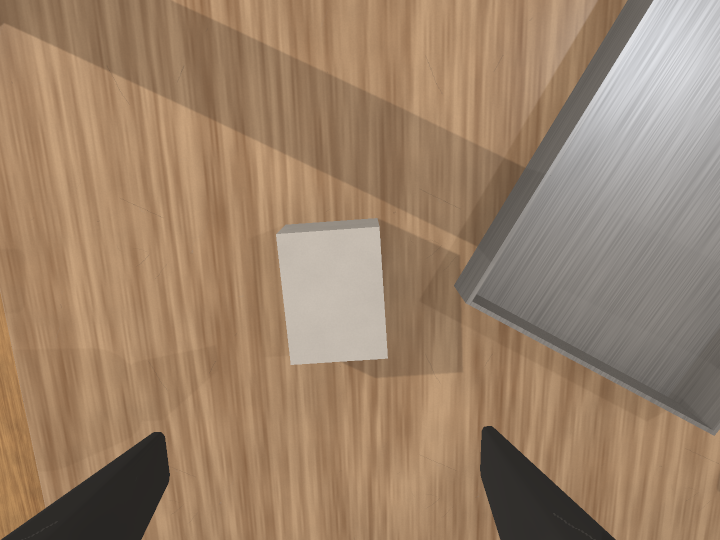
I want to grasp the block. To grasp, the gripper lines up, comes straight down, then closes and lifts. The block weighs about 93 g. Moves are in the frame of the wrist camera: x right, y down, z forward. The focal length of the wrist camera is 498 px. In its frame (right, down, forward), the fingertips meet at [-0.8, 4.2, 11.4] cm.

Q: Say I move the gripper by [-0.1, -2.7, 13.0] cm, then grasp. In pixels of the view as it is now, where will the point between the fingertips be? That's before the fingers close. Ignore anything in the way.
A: [340, 300]

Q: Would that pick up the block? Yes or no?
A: No

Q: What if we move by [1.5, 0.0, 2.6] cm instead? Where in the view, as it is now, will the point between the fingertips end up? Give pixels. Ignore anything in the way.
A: [383, 418]

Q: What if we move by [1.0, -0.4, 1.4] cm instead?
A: [366, 418]

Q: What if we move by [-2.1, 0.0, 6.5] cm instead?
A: [277, 386]

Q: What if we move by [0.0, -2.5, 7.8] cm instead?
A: [338, 313]
